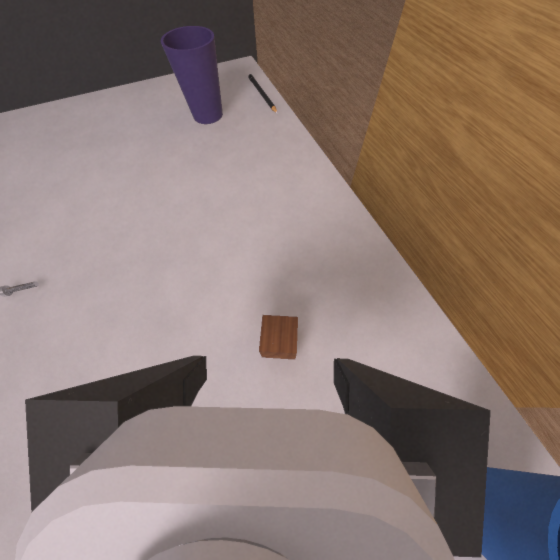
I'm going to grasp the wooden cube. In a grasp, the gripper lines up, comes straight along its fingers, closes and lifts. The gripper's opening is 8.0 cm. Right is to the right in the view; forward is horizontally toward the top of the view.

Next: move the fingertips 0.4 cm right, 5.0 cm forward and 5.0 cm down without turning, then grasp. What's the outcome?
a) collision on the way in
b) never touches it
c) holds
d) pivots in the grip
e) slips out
c

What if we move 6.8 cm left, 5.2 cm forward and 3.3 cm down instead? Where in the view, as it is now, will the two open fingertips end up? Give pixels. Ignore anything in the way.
[146, 308] and [240, 310]

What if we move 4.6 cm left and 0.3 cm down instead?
[136, 368] and [259, 371]

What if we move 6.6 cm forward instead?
[218, 275] and [325, 276]

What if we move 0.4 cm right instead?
[213, 367] and [340, 370]

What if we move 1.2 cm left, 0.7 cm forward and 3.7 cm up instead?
[164, 345] and [320, 347]

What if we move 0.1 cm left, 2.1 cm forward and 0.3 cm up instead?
[207, 334] and [329, 336]

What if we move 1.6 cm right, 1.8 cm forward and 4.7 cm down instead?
[244, 352] and [341, 354]
